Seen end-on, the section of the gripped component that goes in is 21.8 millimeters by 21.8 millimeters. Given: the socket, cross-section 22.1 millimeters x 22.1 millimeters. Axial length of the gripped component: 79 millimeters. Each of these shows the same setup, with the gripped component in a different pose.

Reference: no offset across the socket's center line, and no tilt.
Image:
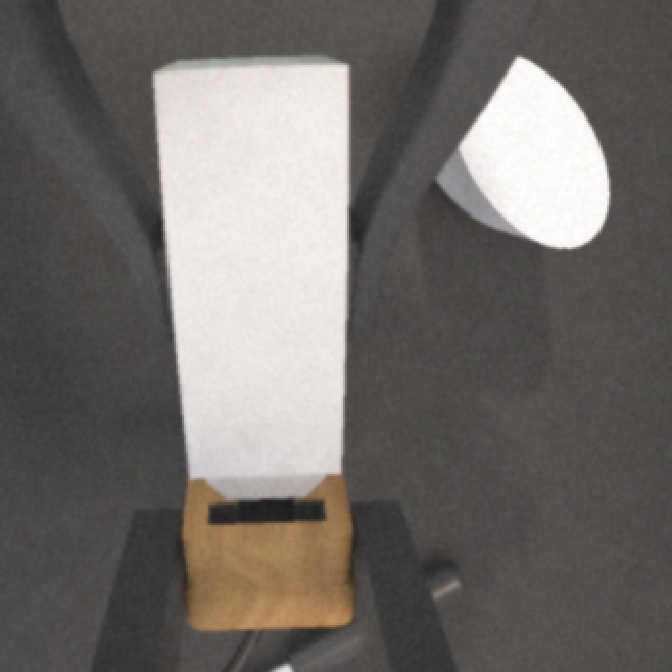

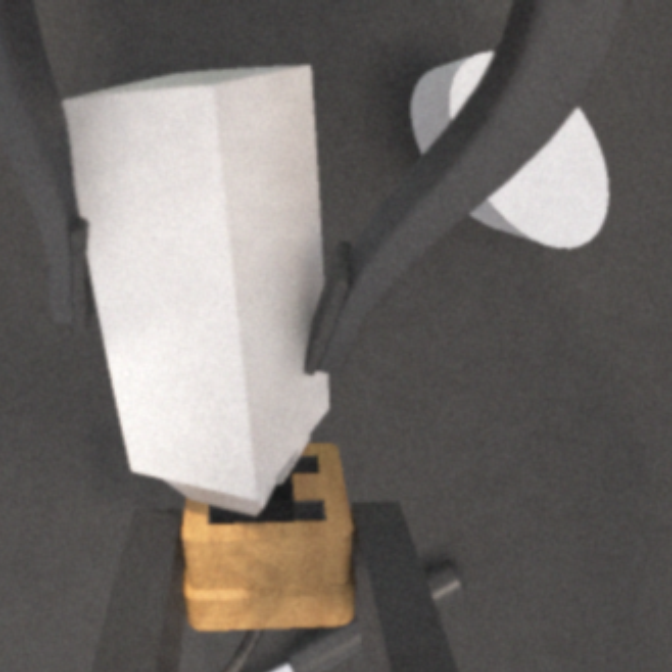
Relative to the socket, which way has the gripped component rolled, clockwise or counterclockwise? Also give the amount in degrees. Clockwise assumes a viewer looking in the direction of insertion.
27° clockwise
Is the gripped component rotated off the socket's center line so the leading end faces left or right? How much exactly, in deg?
3° right
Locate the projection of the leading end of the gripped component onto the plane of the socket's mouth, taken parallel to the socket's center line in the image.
[240, 489]
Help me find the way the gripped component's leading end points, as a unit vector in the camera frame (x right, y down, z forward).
[0.08, 0.80, 0.59]

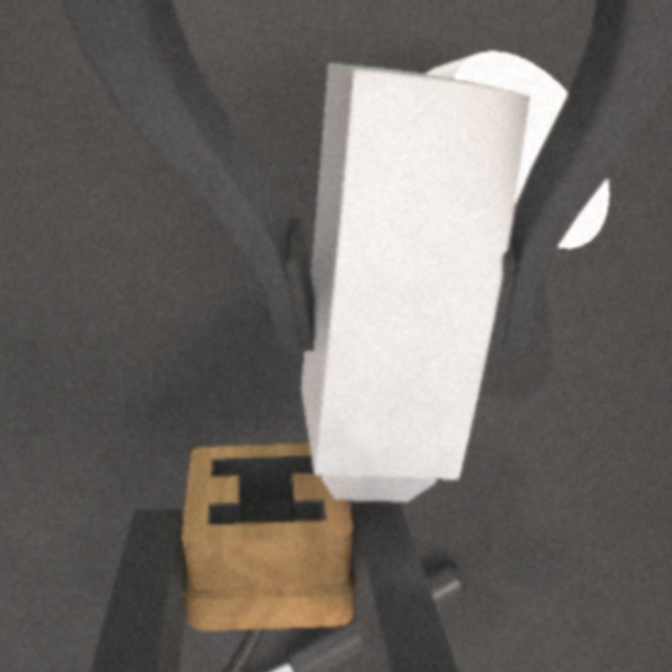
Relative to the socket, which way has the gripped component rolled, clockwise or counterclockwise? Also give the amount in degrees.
1° counterclockwise
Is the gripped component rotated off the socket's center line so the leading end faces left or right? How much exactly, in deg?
5° left
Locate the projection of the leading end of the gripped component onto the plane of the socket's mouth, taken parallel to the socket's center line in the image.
[366, 483]
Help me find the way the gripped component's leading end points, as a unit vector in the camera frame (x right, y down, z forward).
[-0.05, 0.82, 0.58]

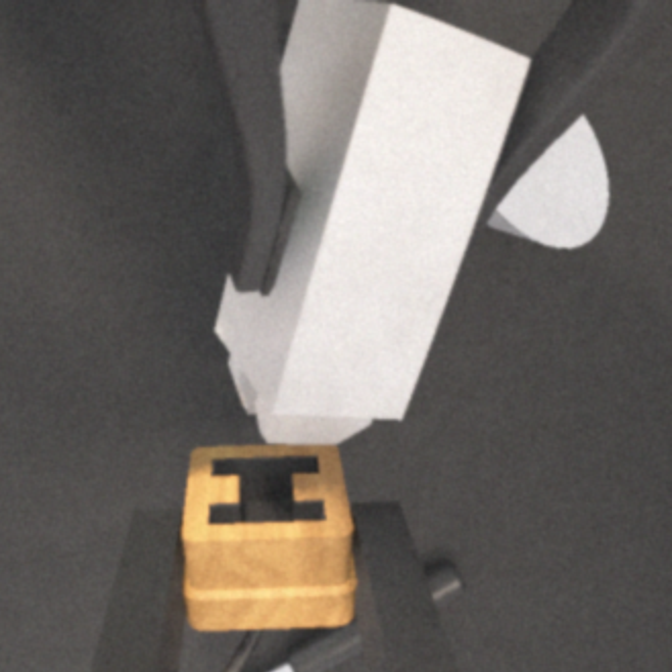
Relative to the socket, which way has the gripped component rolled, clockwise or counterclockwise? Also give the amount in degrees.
19° counterclockwise
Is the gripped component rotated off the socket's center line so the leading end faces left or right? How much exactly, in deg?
16° left
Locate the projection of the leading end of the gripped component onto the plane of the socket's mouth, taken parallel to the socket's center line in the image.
[289, 474]
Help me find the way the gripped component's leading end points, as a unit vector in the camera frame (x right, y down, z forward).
[-0.24, 0.80, 0.55]

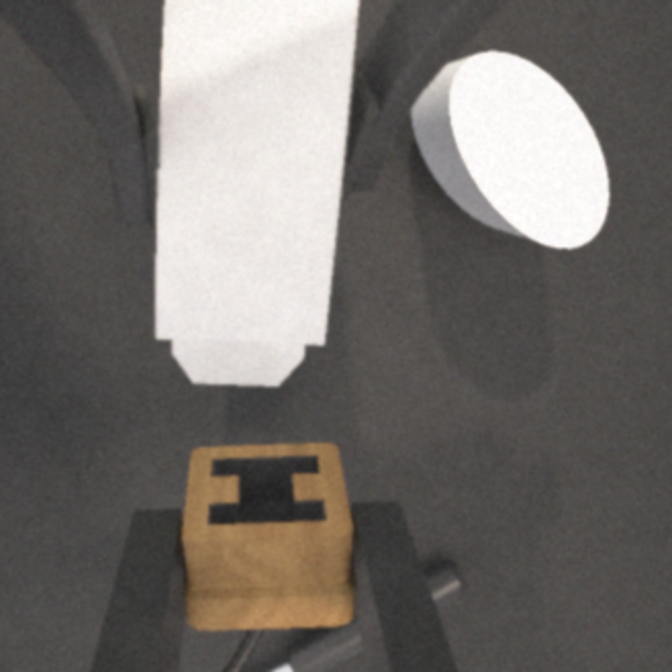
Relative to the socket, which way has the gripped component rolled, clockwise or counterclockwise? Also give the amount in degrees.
2° counterclockwise
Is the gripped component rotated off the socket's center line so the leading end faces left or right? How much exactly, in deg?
6° left
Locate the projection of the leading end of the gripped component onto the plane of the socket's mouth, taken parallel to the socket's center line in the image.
[242, 489]
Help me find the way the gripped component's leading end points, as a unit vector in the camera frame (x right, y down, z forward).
[-0.07, 0.83, 0.55]
